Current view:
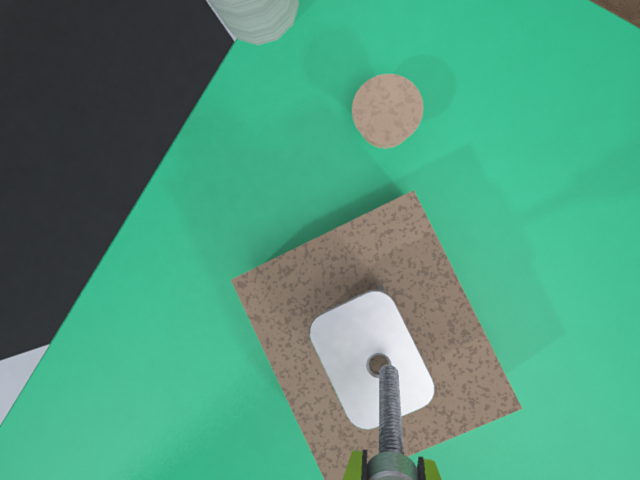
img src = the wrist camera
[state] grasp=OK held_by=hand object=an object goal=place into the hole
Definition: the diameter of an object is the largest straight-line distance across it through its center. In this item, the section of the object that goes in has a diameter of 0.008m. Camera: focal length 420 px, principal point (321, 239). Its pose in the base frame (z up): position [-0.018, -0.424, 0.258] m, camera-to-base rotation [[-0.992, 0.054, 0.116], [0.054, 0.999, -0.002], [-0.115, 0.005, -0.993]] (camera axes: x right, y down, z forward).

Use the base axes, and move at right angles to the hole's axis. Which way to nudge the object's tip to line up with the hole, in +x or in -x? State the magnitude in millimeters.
+x, 3.8 mm
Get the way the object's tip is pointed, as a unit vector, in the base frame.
[-0.04, -0.33, -0.94]
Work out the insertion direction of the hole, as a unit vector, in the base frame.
[0.00, 0.00, -1.00]
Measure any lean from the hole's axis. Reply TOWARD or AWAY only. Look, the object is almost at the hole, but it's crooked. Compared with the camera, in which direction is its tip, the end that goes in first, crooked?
TOWARD
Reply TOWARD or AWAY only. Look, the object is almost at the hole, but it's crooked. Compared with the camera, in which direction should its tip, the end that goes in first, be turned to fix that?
AWAY
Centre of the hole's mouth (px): (378, 365)
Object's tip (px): (388, 372)
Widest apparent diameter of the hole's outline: 21 px
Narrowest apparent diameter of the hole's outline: 20 px
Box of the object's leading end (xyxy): [379, 364, 398, 380]
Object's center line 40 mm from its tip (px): (391, 452)
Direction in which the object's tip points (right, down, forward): [0.13, -0.33, 0.93]
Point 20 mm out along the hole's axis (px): (379, 381)
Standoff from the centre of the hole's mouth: 13.1 mm
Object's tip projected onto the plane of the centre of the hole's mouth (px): (387, 362)
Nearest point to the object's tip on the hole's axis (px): (379, 375)
